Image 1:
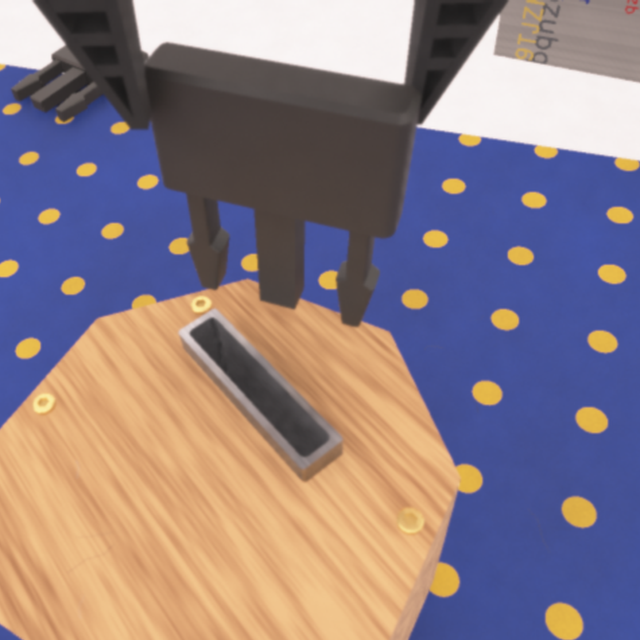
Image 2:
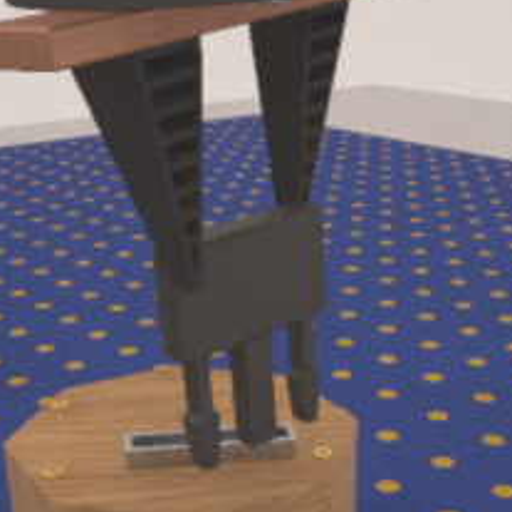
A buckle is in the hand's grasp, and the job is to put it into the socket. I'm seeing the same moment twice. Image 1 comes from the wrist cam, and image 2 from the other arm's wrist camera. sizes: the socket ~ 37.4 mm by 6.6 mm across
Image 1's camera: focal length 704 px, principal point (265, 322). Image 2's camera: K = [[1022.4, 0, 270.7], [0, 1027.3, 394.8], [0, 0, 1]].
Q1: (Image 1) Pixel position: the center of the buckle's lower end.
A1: (282, 296)
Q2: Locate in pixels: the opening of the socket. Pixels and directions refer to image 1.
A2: (254, 381)
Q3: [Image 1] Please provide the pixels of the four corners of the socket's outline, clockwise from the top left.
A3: (186, 332), (213, 315), (332, 438), (303, 459)
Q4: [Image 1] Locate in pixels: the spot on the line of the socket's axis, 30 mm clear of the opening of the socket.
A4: (233, 275)
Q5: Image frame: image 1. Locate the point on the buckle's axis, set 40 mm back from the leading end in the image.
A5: (278, 131)
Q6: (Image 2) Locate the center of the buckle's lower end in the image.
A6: (257, 440)
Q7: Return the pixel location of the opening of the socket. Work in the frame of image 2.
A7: (210, 436)
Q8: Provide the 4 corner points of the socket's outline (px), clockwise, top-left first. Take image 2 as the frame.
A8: (131, 435), (286, 425), (290, 437), (131, 448)
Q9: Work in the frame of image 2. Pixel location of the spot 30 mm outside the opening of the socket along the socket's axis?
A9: (206, 316)
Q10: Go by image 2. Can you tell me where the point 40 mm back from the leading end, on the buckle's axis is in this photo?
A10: (243, 269)
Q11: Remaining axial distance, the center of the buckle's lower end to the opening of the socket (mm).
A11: 5 mm
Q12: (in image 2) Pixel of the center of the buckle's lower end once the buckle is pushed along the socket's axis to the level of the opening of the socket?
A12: (257, 461)
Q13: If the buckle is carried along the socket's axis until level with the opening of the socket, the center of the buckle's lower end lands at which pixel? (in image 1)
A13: (284, 313)
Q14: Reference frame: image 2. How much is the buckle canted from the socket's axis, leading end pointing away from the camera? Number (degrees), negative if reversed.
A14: 2
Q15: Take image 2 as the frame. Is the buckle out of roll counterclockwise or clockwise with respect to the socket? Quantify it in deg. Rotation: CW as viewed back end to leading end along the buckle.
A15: Counterclockwise, 33°
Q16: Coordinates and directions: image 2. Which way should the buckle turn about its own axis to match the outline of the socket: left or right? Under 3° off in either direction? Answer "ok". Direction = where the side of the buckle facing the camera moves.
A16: Left
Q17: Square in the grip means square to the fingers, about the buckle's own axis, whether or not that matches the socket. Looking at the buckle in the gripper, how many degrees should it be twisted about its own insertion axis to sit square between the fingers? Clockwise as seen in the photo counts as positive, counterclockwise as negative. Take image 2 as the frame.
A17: -19°
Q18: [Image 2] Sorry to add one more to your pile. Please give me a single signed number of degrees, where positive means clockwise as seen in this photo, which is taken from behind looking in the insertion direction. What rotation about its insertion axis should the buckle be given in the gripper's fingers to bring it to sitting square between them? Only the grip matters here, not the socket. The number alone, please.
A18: -19
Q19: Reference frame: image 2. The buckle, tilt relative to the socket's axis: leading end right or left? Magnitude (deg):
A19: Right, 3°
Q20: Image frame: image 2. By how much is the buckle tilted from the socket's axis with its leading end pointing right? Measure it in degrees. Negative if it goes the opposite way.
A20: 3
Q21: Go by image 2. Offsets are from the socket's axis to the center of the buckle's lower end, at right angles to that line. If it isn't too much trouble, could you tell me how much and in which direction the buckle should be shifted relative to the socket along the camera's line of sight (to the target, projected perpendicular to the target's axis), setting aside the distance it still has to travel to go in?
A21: 14 mm away from the camera
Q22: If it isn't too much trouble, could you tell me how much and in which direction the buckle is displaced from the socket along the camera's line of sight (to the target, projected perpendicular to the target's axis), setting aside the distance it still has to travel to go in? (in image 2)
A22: 14 mm toward the camera
